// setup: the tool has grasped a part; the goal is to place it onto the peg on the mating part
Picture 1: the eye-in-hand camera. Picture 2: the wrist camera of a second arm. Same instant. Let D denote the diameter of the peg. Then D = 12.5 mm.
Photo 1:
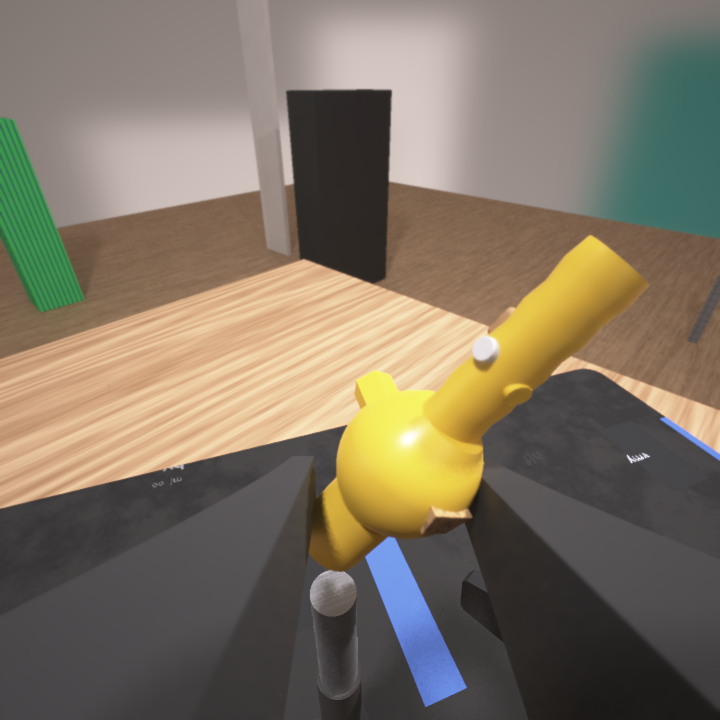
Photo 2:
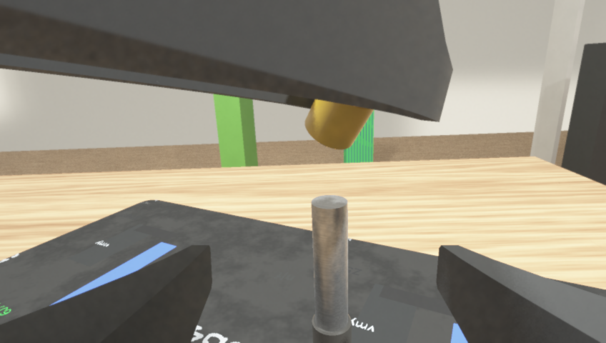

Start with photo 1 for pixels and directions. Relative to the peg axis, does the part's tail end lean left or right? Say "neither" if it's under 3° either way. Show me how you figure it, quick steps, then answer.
Bottom at (330, 536)
50 mm back along its center line: (477, 395)
If it were straight, that would be at (318, 356)
The difference has a component of 158.8 px right
At about 5.59 px/mm, that's 158.8 / 5.59 = 28.4 mm
Its tail end leans asin(28.4 / 50) = 35° that way, so its bottom points left
Final answer: right
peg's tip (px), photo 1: (333, 592)
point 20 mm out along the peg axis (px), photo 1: (330, 547)
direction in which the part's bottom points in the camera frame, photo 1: [-0.57, 0.69, 0.44]
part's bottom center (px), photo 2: (328, 131)
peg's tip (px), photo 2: (329, 201)
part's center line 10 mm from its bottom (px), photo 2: (342, 106)
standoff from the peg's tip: 24.1 mm
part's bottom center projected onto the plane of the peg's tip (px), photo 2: (330, 201)
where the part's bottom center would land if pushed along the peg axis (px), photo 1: (334, 591)

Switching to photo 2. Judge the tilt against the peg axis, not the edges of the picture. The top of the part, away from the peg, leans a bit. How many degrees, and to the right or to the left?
25° to the right
